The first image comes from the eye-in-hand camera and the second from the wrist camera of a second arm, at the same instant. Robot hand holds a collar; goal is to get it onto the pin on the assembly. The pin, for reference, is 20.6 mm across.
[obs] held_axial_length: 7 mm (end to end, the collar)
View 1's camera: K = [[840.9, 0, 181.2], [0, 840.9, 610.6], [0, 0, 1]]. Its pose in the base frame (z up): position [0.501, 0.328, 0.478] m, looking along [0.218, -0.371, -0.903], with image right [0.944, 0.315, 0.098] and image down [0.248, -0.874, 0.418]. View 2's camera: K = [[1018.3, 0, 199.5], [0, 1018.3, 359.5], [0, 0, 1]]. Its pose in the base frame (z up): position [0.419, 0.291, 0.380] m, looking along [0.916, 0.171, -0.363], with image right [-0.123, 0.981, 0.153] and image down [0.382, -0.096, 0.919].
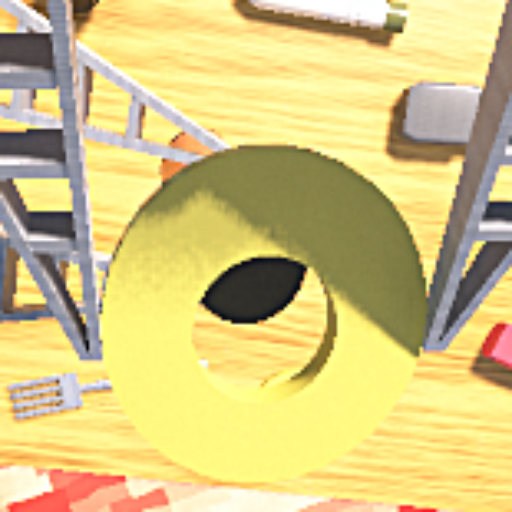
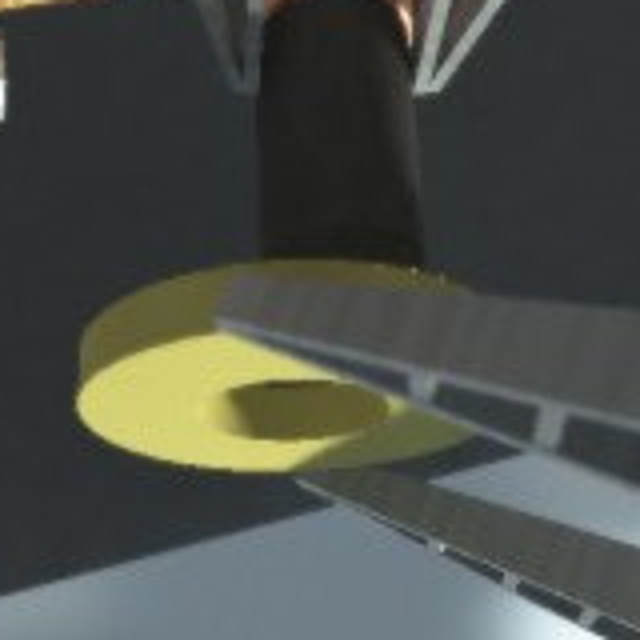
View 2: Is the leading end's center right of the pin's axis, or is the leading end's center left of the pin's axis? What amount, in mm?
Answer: left, 6.7 mm
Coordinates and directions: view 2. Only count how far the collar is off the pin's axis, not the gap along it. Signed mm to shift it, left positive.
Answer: -6.7 mm
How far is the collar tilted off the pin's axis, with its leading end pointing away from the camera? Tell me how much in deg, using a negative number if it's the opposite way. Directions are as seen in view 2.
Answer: -1
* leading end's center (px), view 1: (258, 320)
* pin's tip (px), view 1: (248, 262)
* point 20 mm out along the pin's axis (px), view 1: (263, 290)
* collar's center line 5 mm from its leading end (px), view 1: (262, 328)
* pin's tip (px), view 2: (342, 267)
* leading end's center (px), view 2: (291, 355)
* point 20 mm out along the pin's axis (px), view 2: (350, 420)
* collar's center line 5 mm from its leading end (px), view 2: (292, 394)
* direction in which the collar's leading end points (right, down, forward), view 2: [0.00, -0.93, 0.37]
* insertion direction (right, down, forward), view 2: [0.01, -0.92, 0.39]
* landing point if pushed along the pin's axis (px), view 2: (288, 274)
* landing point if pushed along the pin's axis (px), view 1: (250, 303)
